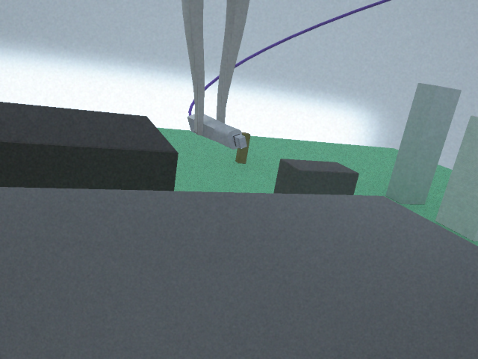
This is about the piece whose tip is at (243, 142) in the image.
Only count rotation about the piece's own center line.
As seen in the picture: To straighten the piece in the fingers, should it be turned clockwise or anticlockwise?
clockwise

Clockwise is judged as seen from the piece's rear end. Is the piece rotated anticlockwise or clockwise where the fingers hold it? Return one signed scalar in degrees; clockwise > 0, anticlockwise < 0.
18
